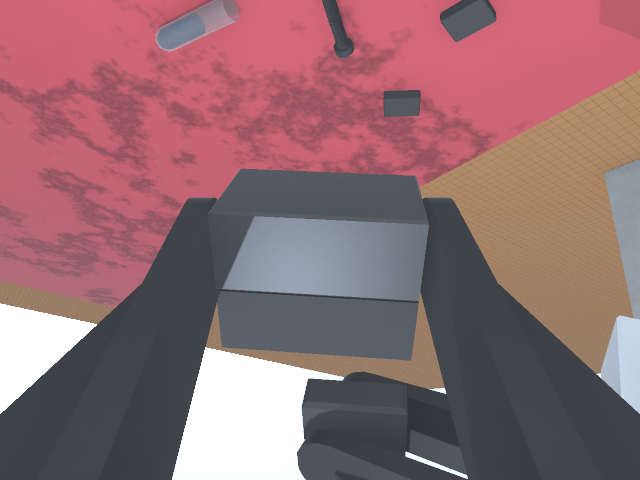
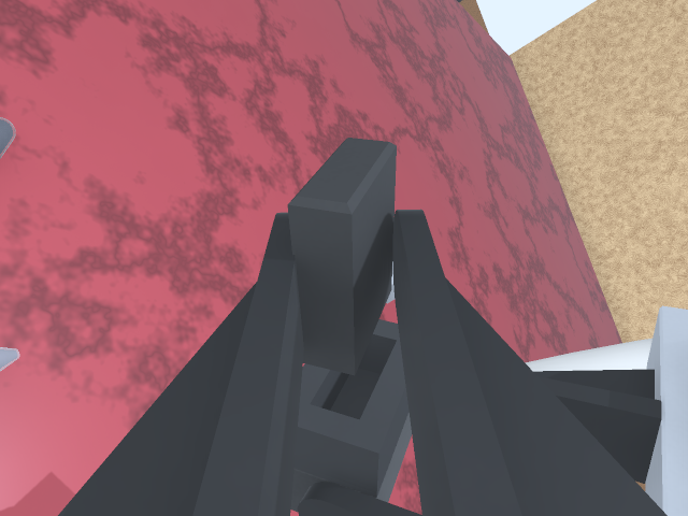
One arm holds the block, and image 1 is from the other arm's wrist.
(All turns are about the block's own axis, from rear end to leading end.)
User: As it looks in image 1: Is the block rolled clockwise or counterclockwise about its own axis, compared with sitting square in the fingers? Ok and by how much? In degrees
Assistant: 19 degrees counterclockwise
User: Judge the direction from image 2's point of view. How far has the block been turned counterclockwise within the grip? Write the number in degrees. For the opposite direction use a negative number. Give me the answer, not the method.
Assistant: -19
